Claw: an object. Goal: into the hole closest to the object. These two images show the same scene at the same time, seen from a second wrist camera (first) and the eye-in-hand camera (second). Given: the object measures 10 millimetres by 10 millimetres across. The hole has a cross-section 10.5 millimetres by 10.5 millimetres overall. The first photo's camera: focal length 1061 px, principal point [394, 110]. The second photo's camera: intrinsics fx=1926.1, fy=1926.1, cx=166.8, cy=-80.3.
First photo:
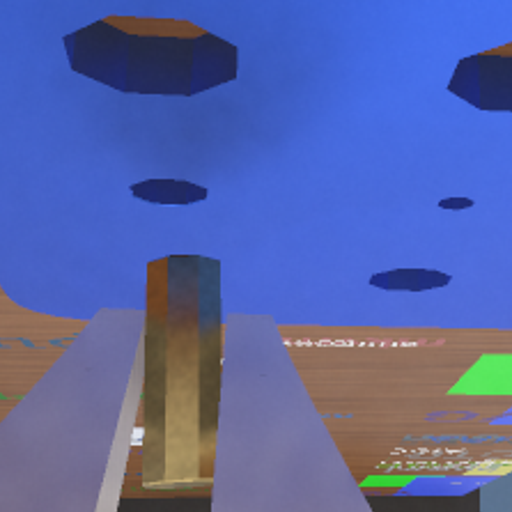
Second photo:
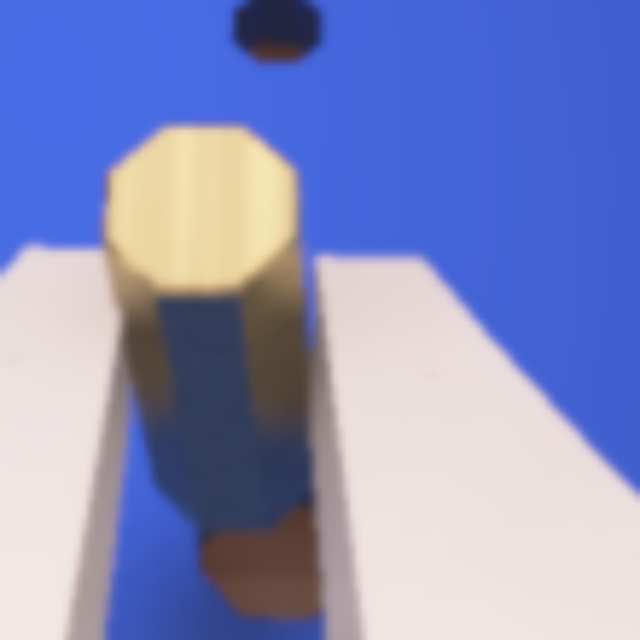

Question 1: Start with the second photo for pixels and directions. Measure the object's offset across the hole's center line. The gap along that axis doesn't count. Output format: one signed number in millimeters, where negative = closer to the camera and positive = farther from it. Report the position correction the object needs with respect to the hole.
-1.0
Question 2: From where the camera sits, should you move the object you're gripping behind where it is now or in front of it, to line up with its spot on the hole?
In front
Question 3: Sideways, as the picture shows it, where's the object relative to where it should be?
Too far left
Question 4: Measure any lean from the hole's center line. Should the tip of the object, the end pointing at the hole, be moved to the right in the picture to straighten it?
No
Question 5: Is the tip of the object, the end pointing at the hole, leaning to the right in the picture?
Yes
